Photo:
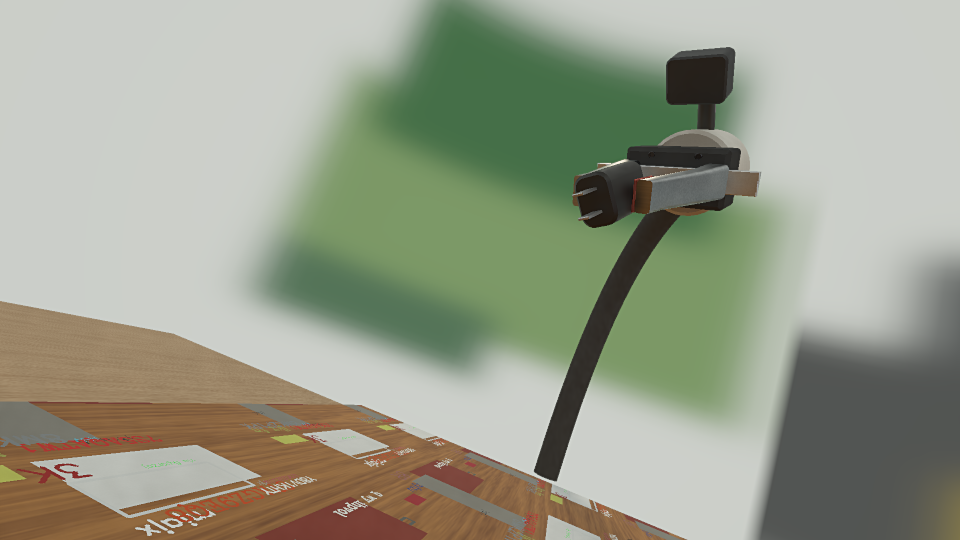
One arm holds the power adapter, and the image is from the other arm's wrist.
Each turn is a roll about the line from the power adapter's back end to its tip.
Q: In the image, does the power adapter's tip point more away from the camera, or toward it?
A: Toward
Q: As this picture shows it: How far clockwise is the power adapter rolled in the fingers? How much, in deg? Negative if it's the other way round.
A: -18
